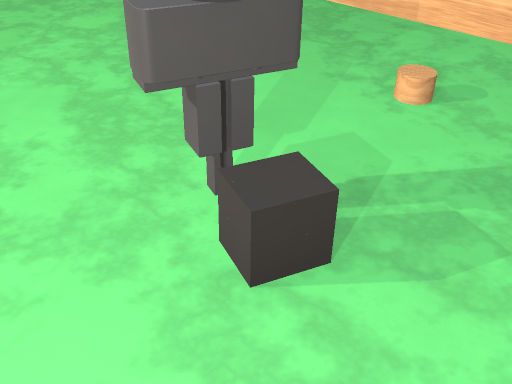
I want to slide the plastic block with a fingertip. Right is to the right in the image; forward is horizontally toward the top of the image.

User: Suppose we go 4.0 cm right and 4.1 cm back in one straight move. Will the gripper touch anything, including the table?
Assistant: Yes
